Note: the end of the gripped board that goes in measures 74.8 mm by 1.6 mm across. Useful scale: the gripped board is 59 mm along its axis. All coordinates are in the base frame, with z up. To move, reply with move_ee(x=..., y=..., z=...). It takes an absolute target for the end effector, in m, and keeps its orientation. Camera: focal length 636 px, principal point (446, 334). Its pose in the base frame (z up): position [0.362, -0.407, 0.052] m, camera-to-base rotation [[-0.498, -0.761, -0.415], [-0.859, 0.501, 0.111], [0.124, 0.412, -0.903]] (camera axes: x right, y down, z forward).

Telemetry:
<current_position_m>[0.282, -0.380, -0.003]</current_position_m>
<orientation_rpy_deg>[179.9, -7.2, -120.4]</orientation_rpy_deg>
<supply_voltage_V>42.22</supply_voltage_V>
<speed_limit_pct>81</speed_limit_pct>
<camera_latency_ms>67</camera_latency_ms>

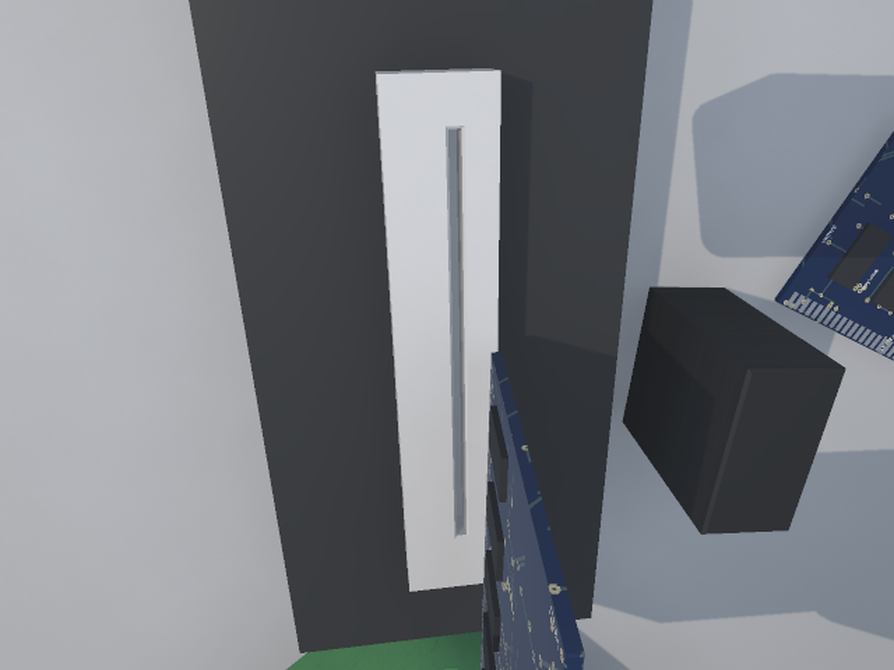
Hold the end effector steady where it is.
move_ee(x=0.282, y=-0.380, z=-0.003)
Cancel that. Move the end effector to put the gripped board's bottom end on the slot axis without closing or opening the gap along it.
move_ee(x=0.315, y=-0.393, z=-0.003)
